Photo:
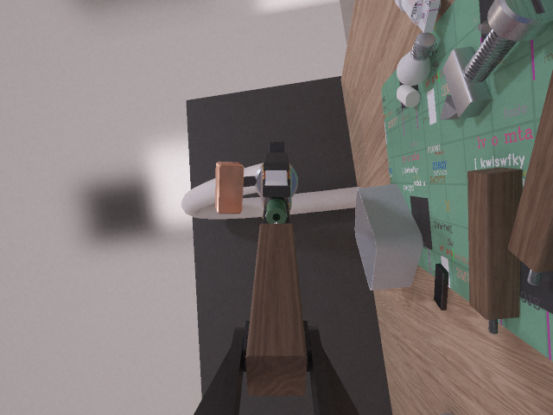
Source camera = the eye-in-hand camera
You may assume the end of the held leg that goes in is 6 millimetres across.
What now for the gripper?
It's lined up and straight, so push it straight in.

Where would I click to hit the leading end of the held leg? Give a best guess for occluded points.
(276, 225)

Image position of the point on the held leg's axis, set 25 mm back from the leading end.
(276, 242)

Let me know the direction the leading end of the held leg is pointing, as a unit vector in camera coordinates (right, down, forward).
[0.00, -0.42, 0.91]

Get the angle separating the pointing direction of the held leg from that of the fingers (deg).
0.0

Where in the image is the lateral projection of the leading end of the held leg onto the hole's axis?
(276, 225)

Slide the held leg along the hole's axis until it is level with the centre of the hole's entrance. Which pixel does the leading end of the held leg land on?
(276, 217)
